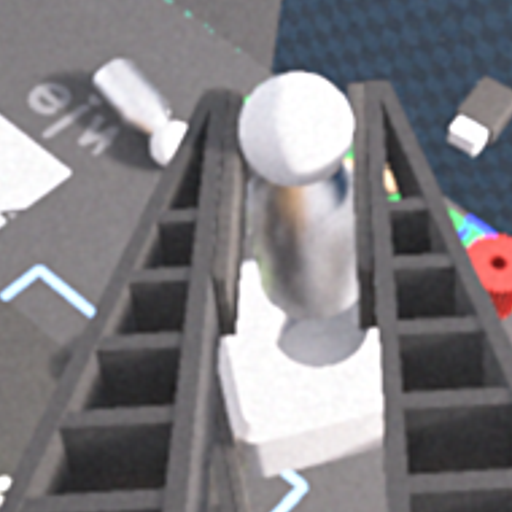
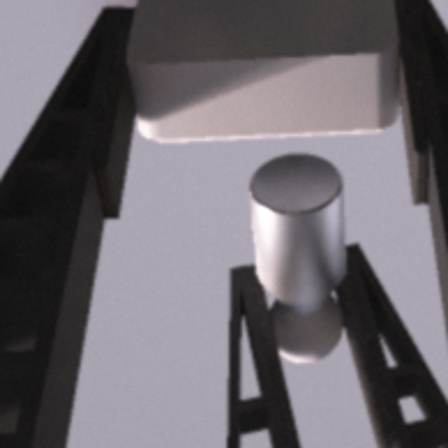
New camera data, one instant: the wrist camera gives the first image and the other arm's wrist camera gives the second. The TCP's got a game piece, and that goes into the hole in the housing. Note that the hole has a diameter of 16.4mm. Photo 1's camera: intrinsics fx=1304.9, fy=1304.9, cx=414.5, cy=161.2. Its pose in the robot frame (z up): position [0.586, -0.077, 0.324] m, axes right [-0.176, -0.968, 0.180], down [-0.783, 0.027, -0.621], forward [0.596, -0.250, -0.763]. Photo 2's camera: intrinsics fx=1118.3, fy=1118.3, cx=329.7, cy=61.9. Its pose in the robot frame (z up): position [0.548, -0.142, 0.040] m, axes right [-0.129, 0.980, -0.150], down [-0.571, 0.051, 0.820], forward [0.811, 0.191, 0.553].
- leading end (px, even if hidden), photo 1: [312, 274]
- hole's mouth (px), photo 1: [320, 323]
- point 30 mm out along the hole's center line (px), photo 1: [308, 220]
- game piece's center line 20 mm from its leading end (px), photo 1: [303, 197]
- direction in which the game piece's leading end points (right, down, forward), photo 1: [0.00, 0.59, 0.80]
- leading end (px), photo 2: [296, 181]
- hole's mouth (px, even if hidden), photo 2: [286, 83]
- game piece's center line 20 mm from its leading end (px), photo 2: [301, 265]
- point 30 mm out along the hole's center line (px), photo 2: [295, 220]
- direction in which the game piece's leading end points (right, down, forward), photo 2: [-0.03, -0.82, -0.57]
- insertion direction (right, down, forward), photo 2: [-0.03, -0.83, -0.56]
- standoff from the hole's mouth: 19 mm
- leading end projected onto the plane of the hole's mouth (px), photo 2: [290, 91]
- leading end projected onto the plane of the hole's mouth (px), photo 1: [319, 336]
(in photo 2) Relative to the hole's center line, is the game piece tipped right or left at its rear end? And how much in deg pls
0°
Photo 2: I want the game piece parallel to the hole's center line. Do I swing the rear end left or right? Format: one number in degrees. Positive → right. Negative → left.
0
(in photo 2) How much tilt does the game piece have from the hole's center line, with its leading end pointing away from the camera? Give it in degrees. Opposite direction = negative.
0
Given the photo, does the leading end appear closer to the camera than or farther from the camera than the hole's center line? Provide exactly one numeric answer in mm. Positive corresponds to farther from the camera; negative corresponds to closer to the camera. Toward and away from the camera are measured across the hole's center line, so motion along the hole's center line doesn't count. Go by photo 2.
-2
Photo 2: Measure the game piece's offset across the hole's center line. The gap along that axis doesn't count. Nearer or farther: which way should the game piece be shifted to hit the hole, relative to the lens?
Farther
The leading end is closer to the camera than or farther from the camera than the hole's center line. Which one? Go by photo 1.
closer
